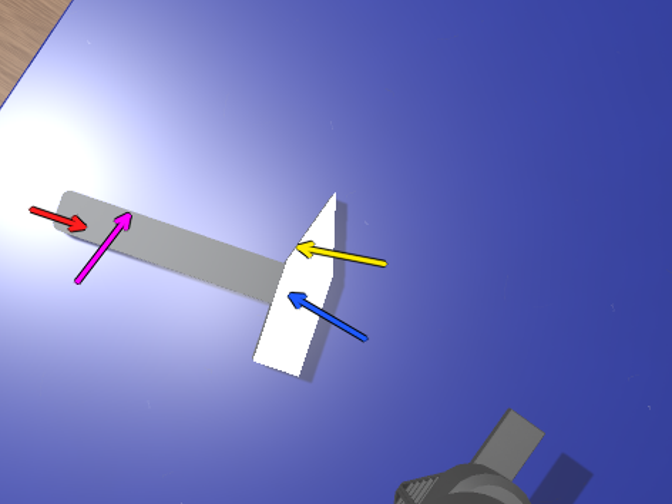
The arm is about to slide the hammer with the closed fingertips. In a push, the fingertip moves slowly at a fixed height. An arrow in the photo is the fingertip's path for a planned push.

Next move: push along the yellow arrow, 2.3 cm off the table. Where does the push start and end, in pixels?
From (384, 263) to (299, 247)

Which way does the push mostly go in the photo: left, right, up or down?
left

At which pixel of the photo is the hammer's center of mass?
(287, 293)

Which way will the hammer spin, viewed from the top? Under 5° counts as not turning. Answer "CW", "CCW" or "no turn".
CCW
